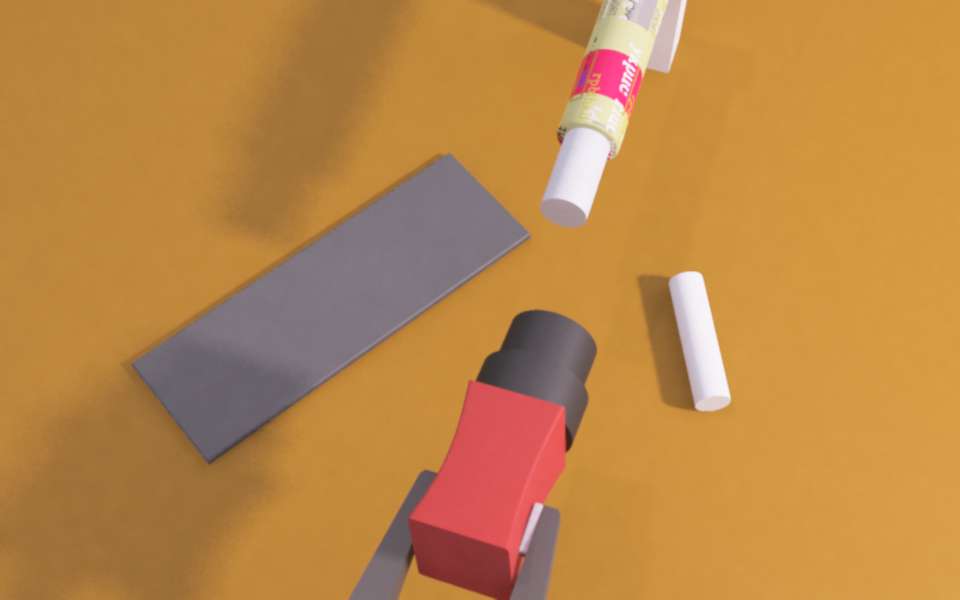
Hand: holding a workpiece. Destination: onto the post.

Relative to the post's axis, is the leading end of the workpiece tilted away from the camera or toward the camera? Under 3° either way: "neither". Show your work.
If it were straight, the workpiece would be seen about 62° from end-on
It's seen about 58° from end-on
Its back end leans 62 - 58 = 4° toward the camera, so its leading end points away from the camera
So: Away
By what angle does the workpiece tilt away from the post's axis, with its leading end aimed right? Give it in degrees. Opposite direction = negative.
4
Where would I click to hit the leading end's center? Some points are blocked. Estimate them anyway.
(554, 338)
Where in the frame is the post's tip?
(563, 213)
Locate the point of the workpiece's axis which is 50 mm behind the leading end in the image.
(495, 480)
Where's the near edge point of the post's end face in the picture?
(567, 200)
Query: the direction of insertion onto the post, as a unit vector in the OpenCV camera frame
[0.30, -0.83, 0.47]
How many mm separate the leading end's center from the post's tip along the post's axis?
42.1 mm
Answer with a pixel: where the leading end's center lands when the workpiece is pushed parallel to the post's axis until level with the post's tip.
(591, 223)
